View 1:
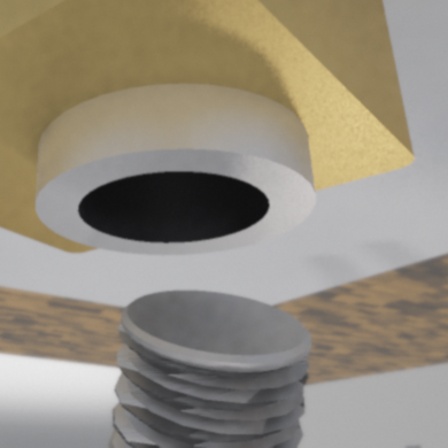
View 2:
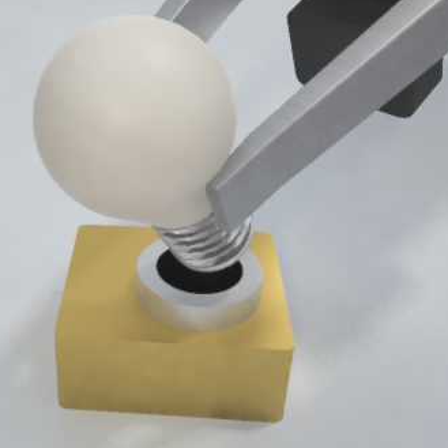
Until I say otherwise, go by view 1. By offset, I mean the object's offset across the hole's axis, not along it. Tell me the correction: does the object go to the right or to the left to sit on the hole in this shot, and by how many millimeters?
To the left, 5 millimeters
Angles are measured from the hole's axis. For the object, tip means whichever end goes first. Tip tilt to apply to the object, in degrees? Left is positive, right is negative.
+8°
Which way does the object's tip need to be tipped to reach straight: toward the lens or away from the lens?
Away from the lens, by 33°.
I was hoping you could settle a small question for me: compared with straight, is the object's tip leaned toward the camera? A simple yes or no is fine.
Yes
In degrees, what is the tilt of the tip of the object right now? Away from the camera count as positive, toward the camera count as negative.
-33°
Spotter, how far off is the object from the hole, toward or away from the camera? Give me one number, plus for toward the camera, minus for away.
-2 mm
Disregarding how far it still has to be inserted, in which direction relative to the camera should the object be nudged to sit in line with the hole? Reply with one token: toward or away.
toward
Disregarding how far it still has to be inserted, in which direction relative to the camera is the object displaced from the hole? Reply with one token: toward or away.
away
